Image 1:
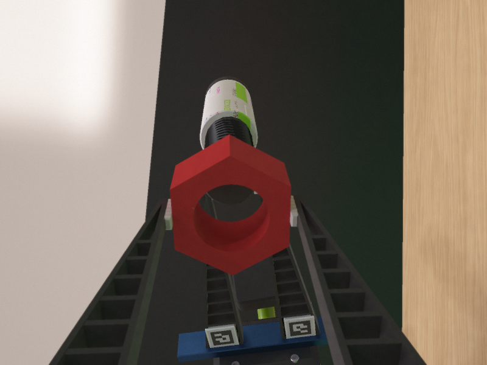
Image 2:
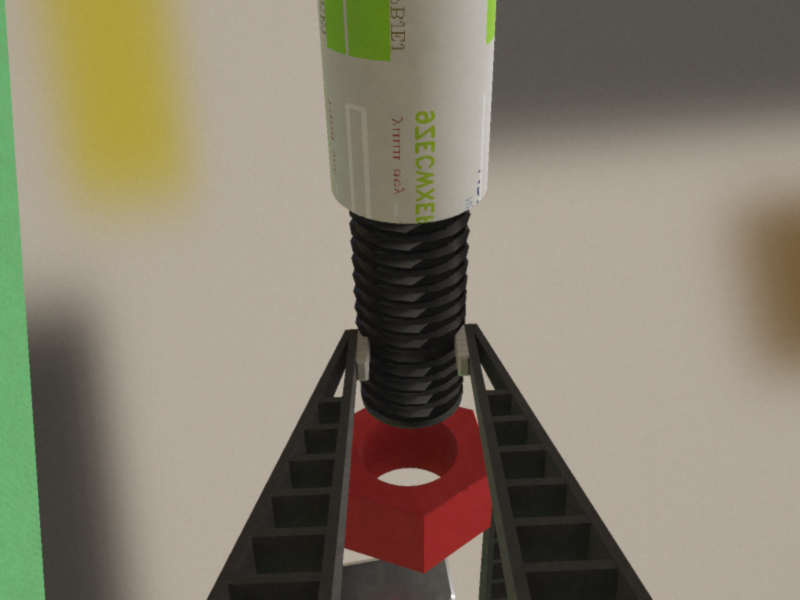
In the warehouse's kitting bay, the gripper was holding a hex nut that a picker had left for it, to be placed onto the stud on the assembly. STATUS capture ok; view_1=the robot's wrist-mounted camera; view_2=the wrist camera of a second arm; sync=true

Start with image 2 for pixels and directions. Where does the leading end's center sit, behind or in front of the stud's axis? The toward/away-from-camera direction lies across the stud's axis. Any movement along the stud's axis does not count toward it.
behind
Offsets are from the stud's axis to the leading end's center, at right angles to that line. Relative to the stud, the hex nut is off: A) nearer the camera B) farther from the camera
B
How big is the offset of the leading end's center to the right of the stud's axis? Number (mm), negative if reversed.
-1.1
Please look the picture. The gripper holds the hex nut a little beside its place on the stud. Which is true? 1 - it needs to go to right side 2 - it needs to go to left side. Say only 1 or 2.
1
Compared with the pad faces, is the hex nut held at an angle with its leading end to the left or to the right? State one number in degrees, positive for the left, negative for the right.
0
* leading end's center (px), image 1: [230, 191]
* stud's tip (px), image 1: [229, 180]
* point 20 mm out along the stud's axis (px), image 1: [230, 201]
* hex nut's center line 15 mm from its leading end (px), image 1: [231, 211]
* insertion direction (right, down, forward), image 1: [-0.03, -0.41, 0.91]
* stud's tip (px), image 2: [411, 395]
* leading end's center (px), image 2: [408, 448]
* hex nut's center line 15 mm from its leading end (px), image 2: [409, 489]
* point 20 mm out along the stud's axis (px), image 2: [412, 456]
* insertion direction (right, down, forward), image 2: [-0.02, -0.82, -0.58]
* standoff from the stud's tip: 22.3 mm
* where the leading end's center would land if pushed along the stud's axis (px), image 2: [407, 380]
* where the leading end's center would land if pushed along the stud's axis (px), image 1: [230, 168]
